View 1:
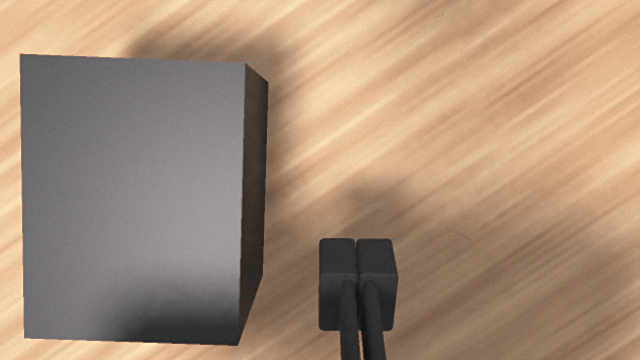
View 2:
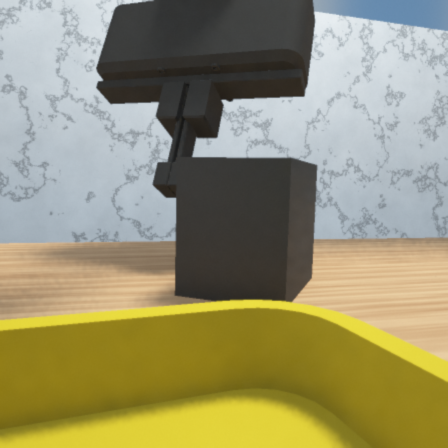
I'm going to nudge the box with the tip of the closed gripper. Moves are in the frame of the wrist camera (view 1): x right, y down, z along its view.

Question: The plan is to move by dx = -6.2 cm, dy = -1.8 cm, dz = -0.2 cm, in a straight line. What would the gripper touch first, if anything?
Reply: The box

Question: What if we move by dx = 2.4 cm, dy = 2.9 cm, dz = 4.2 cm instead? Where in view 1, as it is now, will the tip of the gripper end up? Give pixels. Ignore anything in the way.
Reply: (419, 334)

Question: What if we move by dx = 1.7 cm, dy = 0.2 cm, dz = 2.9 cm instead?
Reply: (402, 258)
